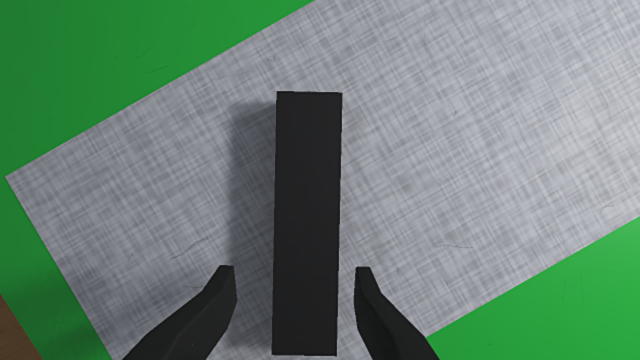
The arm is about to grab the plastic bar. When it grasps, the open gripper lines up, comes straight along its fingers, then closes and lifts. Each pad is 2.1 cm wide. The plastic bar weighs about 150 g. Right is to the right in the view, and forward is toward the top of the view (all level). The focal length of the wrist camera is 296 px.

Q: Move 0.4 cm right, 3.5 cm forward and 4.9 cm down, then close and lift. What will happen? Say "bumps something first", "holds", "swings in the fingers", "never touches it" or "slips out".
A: holds

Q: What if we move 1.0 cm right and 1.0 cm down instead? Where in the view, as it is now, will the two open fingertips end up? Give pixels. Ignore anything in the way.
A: (261, 276) and (371, 277)

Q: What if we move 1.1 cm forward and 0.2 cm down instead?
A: (237, 260) and (353, 261)

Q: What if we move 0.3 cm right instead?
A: (242, 284) and (360, 285)

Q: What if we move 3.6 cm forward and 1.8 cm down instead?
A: (245, 203) and (350, 204)
